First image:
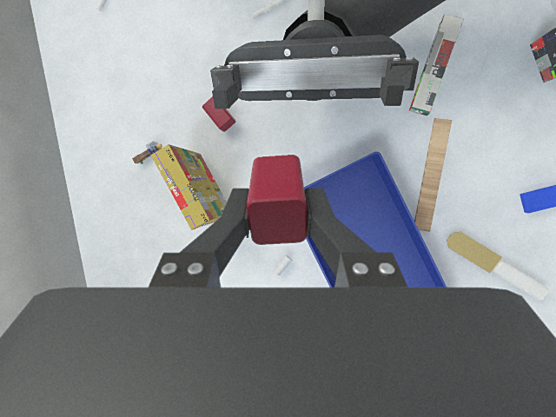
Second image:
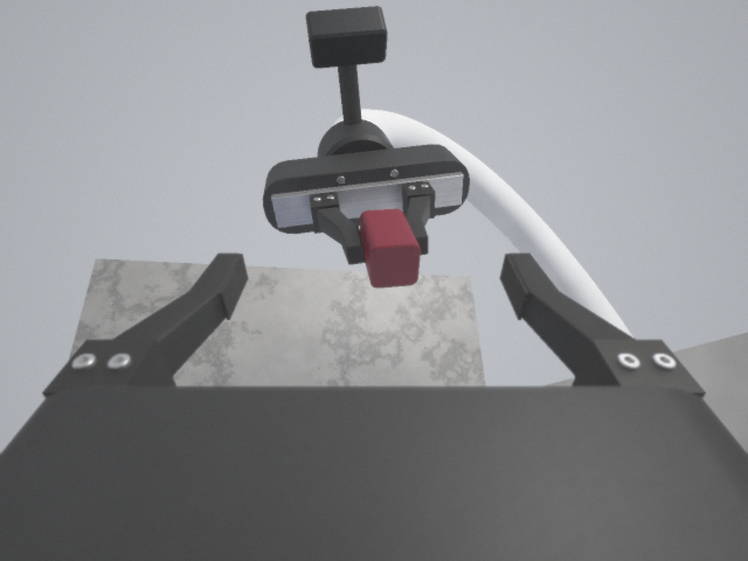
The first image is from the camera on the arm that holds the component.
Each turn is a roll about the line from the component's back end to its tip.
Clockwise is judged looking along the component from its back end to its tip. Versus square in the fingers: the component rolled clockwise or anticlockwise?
Anticlockwise
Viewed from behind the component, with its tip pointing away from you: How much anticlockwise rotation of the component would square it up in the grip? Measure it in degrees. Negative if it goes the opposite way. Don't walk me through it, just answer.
-4
